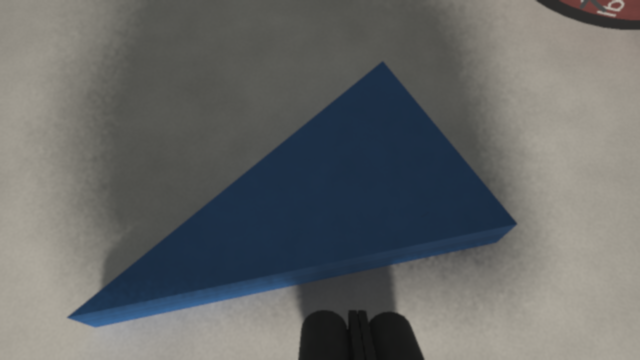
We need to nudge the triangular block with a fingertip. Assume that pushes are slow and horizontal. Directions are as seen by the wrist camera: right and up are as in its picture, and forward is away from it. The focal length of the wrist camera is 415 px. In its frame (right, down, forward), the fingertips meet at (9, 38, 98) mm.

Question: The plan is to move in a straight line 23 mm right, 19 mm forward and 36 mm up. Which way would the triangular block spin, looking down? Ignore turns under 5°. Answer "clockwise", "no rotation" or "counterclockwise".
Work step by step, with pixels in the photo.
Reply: The push goes from (355, 338) to (432, 187).
In the photo, it goes mostly up.
The center of mass is at (335, 197). Projected to the push's height, it's at (335, 192).
The push's line passes right of the center of mass.
Pushing up, right of the center of mass, turns it counterclockwise.
Answer: counterclockwise

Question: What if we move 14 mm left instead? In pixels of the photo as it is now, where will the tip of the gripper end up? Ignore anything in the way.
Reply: (297, 338)
